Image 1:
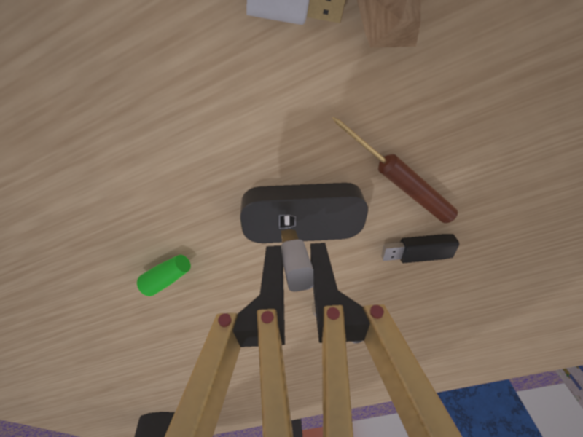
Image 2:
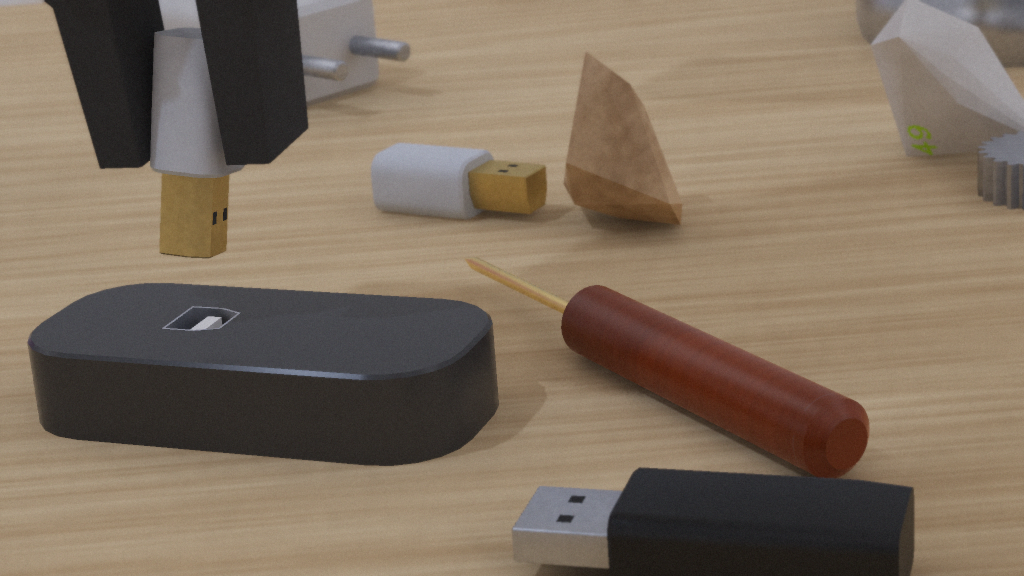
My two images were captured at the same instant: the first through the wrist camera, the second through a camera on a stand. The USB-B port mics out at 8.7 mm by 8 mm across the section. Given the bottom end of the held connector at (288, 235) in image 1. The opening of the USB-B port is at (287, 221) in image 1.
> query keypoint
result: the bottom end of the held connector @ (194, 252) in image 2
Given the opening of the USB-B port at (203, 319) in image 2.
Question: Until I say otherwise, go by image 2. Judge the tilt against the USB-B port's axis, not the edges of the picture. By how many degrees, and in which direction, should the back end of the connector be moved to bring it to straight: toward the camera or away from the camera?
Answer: 5°, toward the camera
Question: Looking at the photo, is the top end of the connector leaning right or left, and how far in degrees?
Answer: Right, 9°
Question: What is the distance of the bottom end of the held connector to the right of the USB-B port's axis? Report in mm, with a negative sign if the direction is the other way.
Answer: -0.1
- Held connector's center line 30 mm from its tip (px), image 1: (300, 277)
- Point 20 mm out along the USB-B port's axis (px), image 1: (290, 249)
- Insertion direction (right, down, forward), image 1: [-0.07, -0.67, 0.74]
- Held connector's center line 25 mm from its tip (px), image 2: (201, 78)
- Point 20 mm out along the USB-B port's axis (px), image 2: (187, 187)
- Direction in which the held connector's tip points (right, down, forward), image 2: [-0.07, 0.97, 0.22]
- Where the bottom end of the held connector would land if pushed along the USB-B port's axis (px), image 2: (203, 319)
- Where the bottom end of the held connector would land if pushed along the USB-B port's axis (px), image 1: (287, 221)
